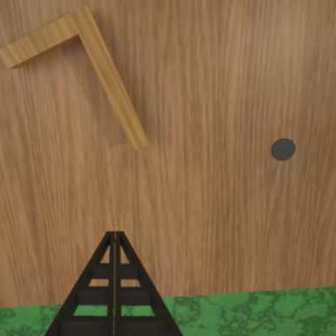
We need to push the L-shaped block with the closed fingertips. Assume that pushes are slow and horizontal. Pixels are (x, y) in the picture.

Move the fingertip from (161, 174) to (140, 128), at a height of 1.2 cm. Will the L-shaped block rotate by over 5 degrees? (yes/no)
no
